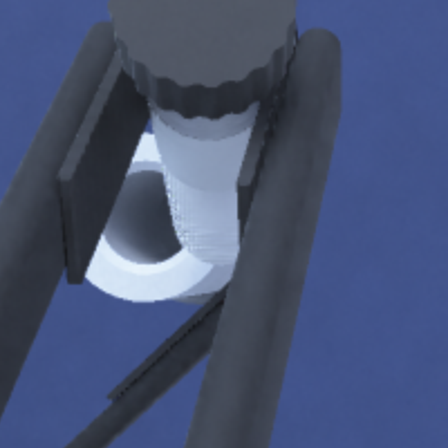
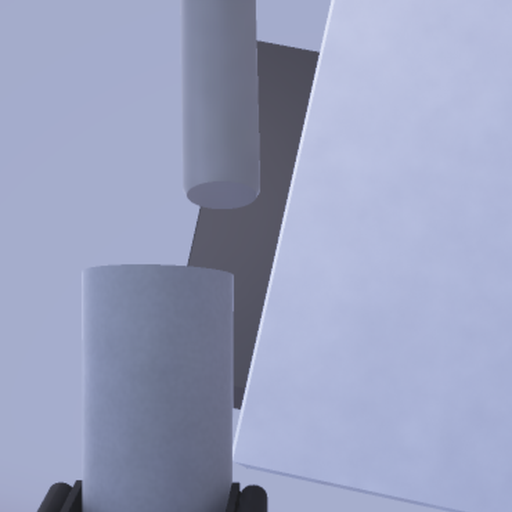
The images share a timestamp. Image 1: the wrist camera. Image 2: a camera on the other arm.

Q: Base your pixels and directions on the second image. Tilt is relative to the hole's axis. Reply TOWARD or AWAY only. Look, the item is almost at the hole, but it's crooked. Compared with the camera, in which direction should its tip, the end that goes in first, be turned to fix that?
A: AWAY
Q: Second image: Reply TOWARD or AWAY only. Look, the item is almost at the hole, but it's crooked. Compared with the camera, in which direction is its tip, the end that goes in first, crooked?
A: TOWARD
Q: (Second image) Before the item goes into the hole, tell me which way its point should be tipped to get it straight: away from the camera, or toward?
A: Away
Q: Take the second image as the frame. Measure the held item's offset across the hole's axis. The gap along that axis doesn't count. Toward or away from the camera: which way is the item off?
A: Away from the camera
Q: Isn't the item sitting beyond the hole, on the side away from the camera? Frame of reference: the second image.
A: Yes
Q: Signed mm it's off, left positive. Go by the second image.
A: -8.6 mm
